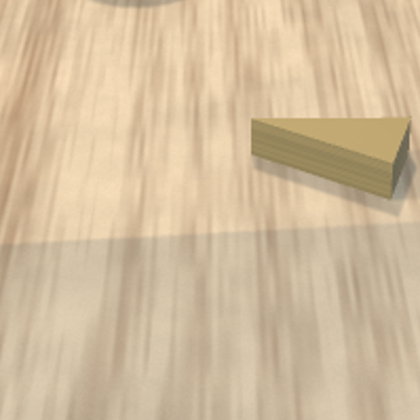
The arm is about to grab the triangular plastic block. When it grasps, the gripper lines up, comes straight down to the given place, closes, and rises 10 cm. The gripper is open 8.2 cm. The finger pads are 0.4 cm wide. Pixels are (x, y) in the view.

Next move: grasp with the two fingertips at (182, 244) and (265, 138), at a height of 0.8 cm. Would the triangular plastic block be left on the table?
Yes
